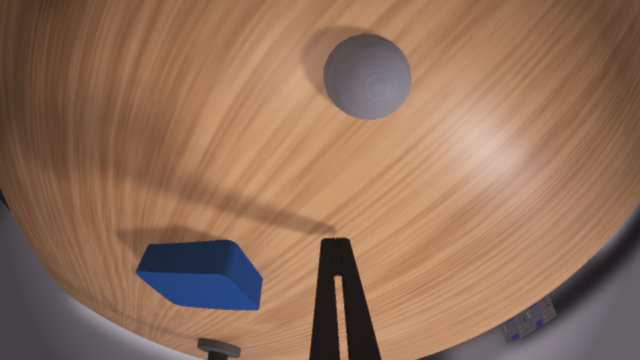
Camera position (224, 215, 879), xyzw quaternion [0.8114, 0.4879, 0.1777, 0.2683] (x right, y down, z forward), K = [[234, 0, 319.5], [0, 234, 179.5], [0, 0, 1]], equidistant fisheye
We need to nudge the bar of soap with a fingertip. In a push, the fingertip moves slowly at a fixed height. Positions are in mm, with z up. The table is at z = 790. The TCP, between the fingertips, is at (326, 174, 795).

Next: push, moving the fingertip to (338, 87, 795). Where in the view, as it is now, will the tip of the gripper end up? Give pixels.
(238, 279)

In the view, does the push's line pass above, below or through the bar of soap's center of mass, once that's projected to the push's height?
Below it

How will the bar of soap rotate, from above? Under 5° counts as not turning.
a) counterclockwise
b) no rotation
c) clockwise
c

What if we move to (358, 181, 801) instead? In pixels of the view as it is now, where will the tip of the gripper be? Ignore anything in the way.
(364, 268)
